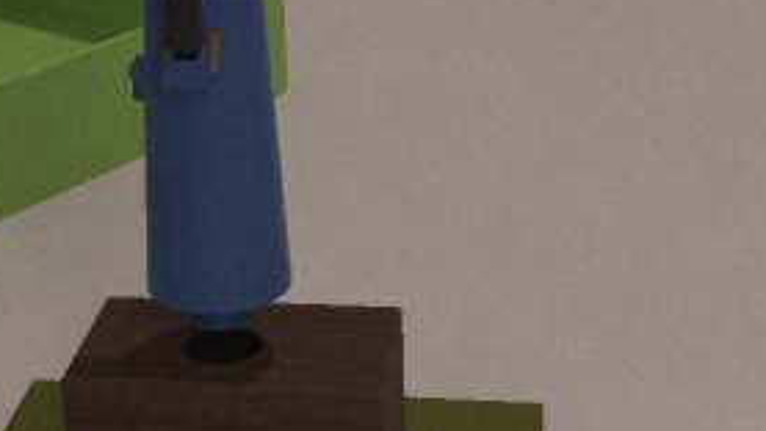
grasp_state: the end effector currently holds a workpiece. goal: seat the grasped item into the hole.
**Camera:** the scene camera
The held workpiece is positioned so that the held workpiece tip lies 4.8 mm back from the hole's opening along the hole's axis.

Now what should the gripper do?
It's lined up and straight, so slide it straight in.

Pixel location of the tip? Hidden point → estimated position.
[221, 315]

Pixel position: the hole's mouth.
[223, 344]

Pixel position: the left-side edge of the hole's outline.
[184, 346]

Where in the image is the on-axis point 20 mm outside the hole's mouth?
[215, 221]

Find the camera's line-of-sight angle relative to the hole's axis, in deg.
62°

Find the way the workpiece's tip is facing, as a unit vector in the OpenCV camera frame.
[0.04, 0.94, 0.35]

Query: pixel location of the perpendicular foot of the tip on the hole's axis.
[221, 315]

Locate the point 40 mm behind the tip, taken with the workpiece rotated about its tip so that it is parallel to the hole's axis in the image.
[206, 61]
